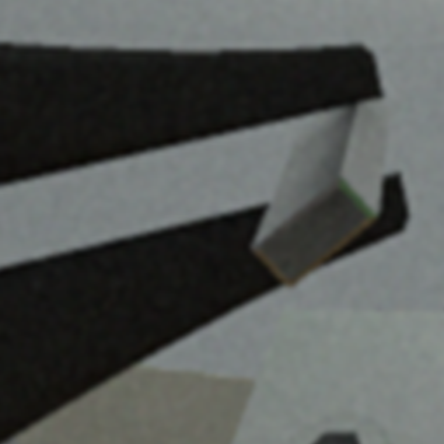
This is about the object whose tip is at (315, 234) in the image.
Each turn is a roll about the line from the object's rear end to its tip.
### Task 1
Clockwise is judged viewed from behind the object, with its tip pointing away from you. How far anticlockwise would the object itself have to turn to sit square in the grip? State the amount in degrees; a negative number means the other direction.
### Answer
27.3

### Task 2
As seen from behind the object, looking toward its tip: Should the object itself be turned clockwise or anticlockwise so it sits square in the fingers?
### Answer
anticlockwise
